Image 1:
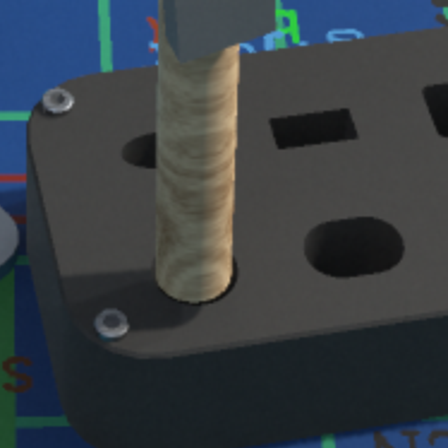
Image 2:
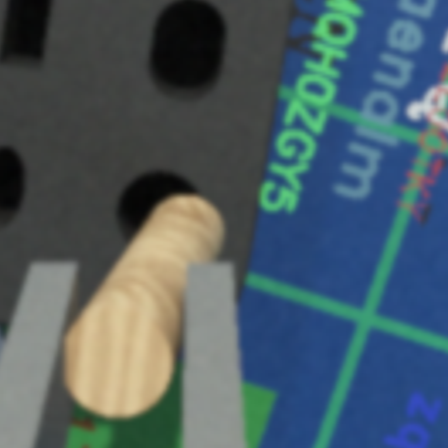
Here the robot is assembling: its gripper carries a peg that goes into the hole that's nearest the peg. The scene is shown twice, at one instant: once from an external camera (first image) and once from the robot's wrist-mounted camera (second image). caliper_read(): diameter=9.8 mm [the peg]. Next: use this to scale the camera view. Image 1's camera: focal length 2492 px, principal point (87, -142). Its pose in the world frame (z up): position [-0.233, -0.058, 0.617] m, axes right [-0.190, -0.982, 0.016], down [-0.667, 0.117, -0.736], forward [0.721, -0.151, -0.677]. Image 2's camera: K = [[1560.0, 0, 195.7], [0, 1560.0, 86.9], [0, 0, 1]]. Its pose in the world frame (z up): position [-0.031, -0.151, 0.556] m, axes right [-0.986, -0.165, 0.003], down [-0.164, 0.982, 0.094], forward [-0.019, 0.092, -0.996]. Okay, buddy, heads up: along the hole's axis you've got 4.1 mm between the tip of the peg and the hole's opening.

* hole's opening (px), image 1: (194, 270)
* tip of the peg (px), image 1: (193, 273)
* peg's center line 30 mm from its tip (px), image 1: (197, 103)
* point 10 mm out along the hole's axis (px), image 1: (198, 221)
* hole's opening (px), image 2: (160, 214)
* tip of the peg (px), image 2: (185, 233)
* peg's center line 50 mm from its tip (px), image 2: (135, 326)
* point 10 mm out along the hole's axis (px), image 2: (158, 228)
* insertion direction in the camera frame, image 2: [0.00, -0.09, 1.00]
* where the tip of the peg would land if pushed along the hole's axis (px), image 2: (186, 228)
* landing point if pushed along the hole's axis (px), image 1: (191, 293)
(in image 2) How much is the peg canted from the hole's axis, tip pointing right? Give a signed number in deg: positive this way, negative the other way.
5
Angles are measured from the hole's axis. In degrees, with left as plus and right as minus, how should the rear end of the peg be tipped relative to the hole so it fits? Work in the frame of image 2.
-5°
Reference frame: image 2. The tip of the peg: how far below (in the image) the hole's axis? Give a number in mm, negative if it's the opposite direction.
1.8
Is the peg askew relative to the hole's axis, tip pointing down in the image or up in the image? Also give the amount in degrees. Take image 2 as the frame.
0°
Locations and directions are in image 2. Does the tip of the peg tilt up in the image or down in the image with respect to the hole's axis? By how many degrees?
0°
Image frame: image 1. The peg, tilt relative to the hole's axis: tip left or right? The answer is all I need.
right
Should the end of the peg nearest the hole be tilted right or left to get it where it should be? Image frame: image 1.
left
